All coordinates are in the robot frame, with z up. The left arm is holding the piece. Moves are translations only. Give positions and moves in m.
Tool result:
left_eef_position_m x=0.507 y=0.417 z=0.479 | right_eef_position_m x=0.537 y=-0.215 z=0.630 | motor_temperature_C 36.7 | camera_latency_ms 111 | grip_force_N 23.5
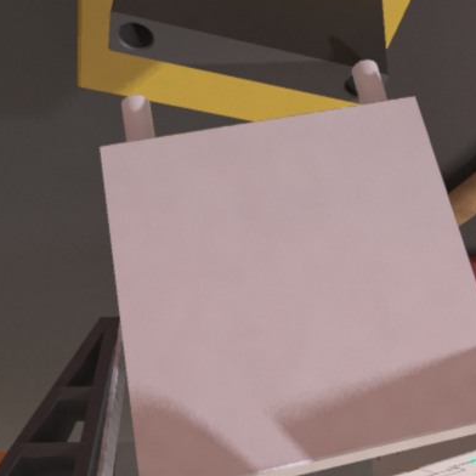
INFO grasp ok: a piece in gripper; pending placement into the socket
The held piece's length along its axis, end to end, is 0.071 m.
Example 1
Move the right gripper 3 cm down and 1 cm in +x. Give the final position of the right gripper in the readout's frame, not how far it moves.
x=0.547 y=-0.215 z=0.600
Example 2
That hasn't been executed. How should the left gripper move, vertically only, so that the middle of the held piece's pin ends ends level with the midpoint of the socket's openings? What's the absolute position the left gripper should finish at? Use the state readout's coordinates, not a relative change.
x=0.507 y=0.417 z=0.474
